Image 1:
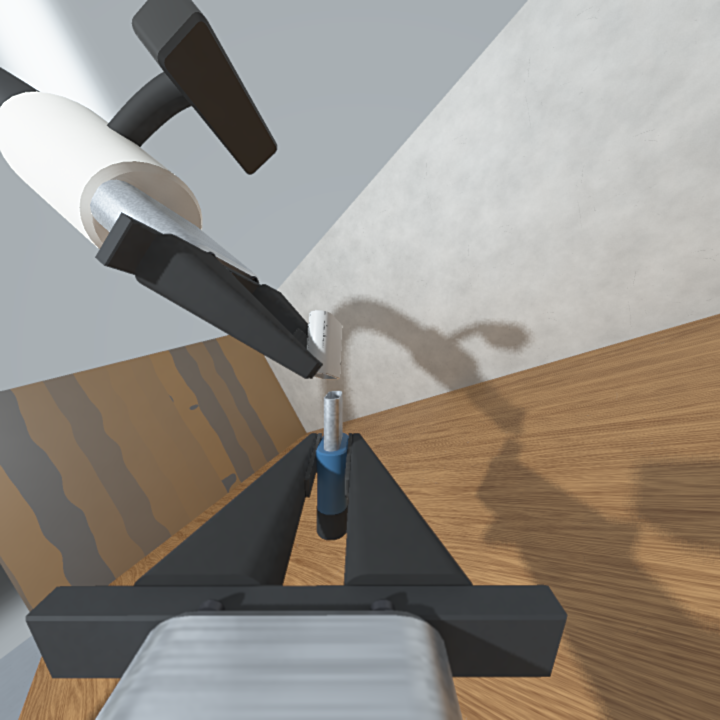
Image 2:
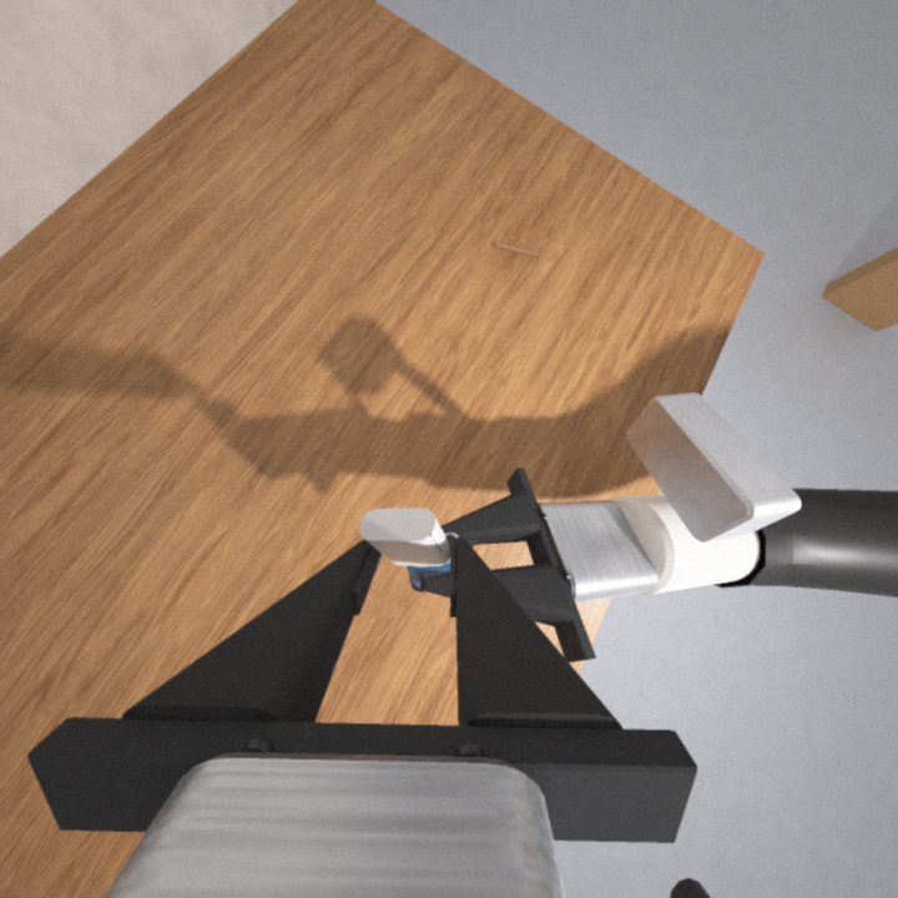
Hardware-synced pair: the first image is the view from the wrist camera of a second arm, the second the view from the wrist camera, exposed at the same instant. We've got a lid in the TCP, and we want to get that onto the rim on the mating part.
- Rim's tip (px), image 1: (333, 394)
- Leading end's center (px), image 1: (323, 376)
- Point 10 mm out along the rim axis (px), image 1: (333, 373)
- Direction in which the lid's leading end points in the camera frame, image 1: [-0.03, 0.98, -0.19]
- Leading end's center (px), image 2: (419, 552)
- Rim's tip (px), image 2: (434, 542)
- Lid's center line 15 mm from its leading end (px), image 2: (409, 539)
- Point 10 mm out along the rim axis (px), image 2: (435, 534)
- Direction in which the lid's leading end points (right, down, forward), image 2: [0.18, 0.59, 0.79]
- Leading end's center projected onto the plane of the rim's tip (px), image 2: (420, 558)
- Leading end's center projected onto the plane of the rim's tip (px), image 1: (323, 392)
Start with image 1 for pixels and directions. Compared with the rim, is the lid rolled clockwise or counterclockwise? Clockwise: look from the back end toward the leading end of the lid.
Clockwise
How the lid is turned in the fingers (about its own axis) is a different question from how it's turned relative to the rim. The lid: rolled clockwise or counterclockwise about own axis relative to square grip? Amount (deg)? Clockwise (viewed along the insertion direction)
3° clockwise
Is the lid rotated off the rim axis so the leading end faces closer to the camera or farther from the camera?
Closer
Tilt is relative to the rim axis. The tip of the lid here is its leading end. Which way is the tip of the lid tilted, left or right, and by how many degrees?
Left, 3 degrees
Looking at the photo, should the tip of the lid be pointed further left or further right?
It should be pointed further right.
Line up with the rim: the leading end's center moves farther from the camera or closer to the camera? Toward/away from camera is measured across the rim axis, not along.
Closer
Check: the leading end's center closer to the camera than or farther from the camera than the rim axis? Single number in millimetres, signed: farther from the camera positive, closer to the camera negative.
8
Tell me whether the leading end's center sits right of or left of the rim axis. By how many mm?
5 mm left
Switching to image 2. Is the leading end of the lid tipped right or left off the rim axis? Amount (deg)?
13° right
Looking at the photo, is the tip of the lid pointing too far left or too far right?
It's pointing too far right.
